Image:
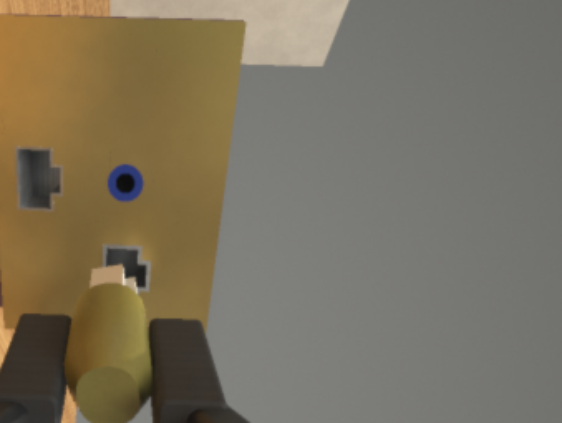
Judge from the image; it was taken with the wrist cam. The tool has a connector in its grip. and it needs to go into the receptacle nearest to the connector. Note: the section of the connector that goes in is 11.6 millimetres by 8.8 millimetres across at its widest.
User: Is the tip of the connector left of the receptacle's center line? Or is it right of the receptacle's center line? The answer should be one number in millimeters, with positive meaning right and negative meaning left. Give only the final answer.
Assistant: -1.5
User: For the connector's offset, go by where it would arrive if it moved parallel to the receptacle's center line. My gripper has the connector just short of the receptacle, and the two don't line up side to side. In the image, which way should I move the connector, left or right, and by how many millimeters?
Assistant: Right, 1.5 mm
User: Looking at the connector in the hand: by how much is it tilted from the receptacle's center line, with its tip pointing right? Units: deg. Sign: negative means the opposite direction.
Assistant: -3
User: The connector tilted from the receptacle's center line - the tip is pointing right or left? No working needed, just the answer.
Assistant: left
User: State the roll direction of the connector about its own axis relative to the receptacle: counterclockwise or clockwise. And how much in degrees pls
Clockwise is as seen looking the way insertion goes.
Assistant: 11° counterclockwise
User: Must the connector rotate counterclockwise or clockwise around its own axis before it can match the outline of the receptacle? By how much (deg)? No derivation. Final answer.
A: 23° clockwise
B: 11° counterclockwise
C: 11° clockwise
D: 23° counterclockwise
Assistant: C
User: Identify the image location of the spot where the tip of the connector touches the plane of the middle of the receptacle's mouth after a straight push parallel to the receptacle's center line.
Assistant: [113, 280]
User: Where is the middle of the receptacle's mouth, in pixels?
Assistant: [121, 275]
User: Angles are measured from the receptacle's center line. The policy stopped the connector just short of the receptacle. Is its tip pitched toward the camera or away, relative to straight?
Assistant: Its tip is pitched toward the camera.
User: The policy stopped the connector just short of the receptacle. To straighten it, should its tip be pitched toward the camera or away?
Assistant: Its tip should be pitched away from the camera.
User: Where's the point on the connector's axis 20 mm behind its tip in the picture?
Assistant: [110, 332]
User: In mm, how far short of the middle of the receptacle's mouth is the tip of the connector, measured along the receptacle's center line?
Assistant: 7.4 mm
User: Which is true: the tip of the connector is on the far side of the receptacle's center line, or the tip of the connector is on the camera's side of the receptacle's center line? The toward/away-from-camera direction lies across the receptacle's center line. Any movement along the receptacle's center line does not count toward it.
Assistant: far side
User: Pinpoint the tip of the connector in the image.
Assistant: [111, 291]
